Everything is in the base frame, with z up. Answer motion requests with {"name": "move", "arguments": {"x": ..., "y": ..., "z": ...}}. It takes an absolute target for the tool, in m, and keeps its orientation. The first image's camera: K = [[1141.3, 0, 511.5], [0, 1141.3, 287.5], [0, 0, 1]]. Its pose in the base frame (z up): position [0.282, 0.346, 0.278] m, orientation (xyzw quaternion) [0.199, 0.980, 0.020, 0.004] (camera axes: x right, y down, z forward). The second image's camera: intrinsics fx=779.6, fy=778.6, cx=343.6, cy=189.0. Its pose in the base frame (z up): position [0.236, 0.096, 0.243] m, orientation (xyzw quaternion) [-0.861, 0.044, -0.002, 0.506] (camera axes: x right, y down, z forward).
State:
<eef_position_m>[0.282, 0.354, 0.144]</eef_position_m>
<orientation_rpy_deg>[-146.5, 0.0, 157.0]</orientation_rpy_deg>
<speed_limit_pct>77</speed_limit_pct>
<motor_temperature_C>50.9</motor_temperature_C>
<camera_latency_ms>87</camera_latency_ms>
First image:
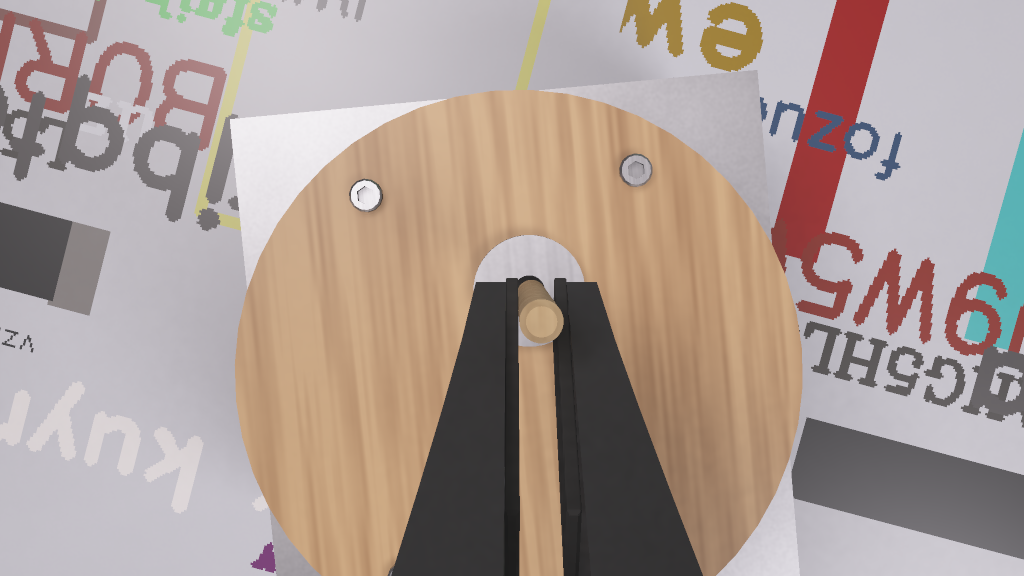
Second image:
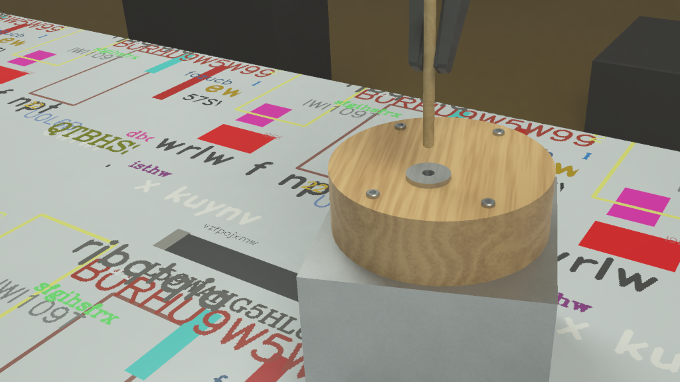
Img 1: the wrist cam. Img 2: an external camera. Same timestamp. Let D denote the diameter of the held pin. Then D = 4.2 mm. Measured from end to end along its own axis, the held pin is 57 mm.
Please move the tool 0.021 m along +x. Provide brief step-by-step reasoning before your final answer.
Now at [0.282, 0.354, 0.144]
Move by [0.021, 0.000, 0.000]
x: 0.282 + 0.021 = 0.303
y: 0.354 + 0.000 = 0.354
z: 0.144 + 0.000 = 0.144
=> {"name": "move", "arguments": {"x": 0.303, "y": 0.354, "z": 0.144}}
